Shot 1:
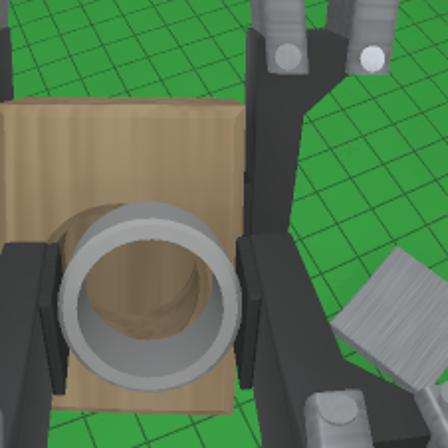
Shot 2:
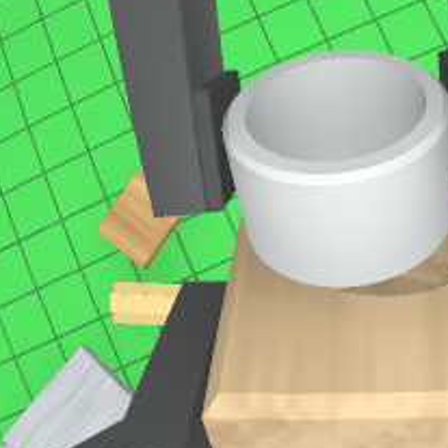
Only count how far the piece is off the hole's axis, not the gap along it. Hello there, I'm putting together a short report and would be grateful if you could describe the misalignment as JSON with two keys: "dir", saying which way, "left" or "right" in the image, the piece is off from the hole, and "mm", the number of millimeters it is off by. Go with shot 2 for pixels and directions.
{"dir": "left", "mm": 5.3}
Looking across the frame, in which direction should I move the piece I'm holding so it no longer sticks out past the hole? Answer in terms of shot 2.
To the right.
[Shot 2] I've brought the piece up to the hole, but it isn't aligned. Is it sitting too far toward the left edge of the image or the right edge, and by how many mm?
The left edge, 5.3 mm
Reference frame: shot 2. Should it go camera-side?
No.
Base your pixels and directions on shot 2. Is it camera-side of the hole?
Yes.
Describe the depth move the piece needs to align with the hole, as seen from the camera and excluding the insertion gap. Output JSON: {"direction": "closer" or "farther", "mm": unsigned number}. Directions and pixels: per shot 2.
{"direction": "farther", "mm": 2.6}
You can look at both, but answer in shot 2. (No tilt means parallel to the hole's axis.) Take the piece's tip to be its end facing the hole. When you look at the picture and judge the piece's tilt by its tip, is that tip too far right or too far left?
The tip is too far right.
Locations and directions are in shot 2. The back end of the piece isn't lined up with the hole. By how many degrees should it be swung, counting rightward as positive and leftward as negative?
+2.9°
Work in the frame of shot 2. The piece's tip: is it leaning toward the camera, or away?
away
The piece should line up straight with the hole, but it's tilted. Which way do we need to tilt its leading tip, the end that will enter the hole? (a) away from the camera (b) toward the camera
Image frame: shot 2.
b
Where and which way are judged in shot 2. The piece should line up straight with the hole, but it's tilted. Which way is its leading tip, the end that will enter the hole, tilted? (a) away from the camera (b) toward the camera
a
